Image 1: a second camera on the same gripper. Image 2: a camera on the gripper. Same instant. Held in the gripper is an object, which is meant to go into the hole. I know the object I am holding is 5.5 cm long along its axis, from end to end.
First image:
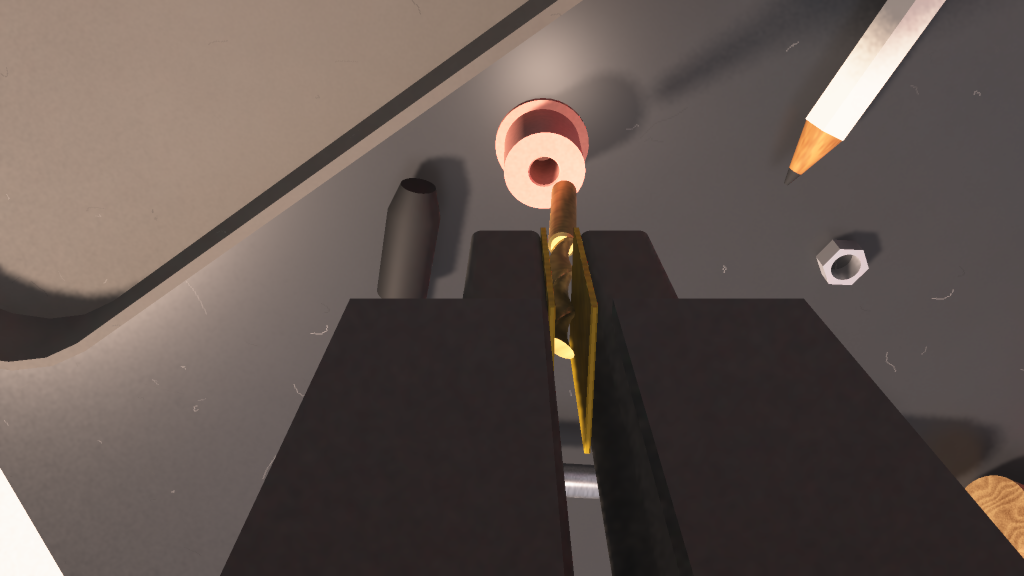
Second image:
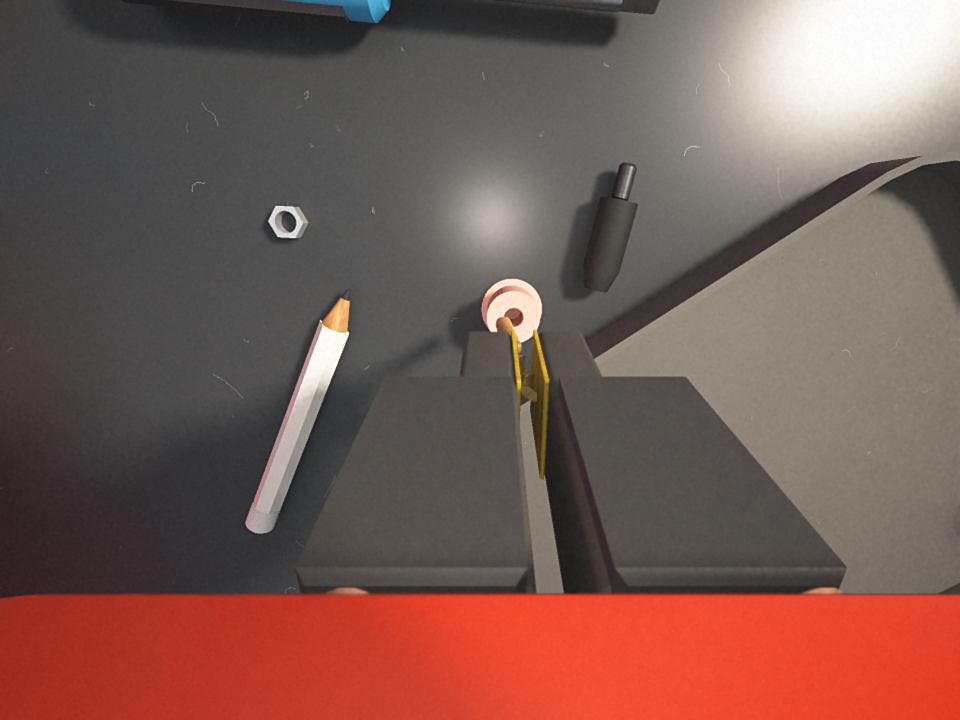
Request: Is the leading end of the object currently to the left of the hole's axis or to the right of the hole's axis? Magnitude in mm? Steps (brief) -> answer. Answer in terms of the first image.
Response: Leading end at (564, 191), hole at (544, 171)
Gap along the axis ≈ 9.5 mm
Pushed straight in, it lands at (561, 172)
Its miss has a component of 16.6 px to the right
Scale that way ≈ 4.89 px/mm
Offset = 16.6 / 4.89 = 3.4 mm
=> 3.4 mm right

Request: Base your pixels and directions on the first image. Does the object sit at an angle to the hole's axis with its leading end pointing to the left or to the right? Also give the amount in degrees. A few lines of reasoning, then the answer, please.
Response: Leading end at (564, 191)
50 mm back along its center line: (559, 327)
If it were straight, that would be at (585, 340)
The difference has a component of 24.2 px to the left
At about 7.37 px/mm, that's 24.2 / 7.37 = 3.3 mm
Its tail end leans asin(3.3 / 50) = 4° that way, so its leading end points to the right
=> 4° right

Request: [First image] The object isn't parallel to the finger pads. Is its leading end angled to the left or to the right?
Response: Right

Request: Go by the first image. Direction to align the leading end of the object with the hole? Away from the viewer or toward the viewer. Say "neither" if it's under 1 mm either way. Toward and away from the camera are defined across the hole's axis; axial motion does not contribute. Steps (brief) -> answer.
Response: Leading end at (564, 191), hole at (544, 171)
Gap along the axis ≈ 9.5 mm
Pushed straight in, it lands at (561, 172)
Its miss has a component of 2.6 px away from the viewer
Scale that way ≈ 4.55 px/mm
Offset = 2.6 / 4.55 = 0.6 mm
=> neither

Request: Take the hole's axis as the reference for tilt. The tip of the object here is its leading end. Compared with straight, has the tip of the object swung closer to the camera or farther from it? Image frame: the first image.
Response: farther

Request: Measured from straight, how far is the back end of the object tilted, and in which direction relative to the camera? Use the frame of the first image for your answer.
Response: 3°, toward the camera
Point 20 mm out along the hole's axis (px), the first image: (548, 214)
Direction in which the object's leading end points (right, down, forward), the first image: [0.07, -0.48, 0.87]
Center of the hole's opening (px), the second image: (513, 317)
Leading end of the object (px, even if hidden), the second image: (503, 323)
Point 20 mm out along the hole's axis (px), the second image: (516, 331)
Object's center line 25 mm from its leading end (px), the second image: (512, 348)
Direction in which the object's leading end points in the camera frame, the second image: [-0.07, -0.33, 0.94]
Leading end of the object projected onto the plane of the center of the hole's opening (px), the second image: (502, 317)
